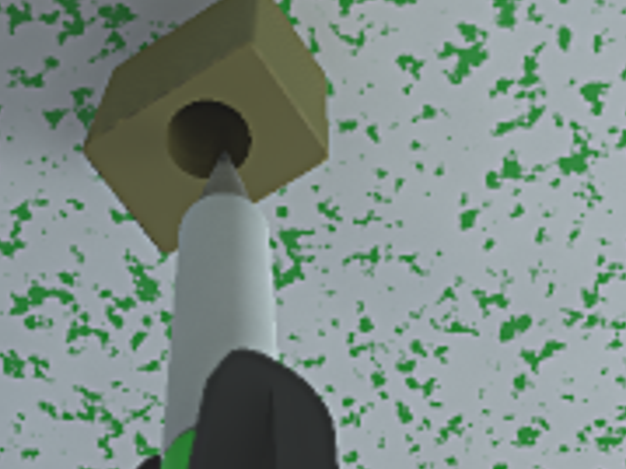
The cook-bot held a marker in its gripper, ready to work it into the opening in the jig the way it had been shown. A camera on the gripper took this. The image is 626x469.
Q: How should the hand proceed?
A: Swing the marker's rear end 3° left, pivoting on its leading end. Move the marker 4.2 mm left and 1.8 mm to the near side. Then guide it straight in.

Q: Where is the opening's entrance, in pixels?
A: (208, 140)

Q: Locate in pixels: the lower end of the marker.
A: (224, 155)

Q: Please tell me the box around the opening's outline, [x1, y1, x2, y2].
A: [165, 100, 251, 179]

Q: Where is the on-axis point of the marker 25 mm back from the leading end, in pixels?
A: (224, 200)

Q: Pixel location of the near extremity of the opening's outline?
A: (214, 100)

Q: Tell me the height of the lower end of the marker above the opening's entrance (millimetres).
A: 3.3

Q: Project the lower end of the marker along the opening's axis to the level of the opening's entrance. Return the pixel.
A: (225, 150)
